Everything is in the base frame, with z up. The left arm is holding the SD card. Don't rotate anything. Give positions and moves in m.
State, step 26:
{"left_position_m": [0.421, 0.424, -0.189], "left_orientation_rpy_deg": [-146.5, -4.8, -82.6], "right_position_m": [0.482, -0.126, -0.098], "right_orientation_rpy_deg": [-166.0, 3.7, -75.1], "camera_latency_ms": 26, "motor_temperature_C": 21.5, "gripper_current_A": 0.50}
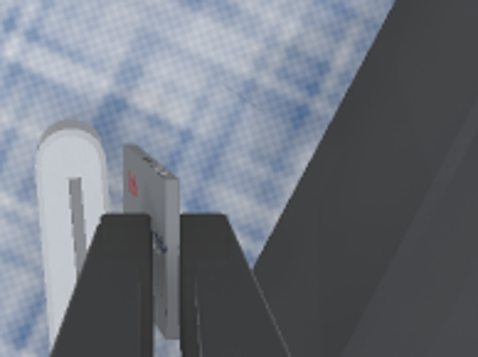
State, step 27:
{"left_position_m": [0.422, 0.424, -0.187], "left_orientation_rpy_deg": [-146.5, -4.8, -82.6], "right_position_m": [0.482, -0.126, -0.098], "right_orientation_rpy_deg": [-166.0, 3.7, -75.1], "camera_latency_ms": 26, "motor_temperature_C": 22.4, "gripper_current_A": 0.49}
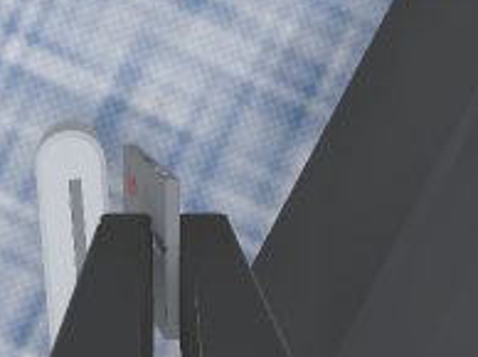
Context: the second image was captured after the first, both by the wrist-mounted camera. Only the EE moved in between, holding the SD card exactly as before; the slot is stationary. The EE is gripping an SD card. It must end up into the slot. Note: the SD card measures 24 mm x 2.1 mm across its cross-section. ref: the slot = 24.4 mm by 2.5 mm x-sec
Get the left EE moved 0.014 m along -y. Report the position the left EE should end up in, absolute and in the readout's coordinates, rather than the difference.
[0.422, 0.410, -0.187]
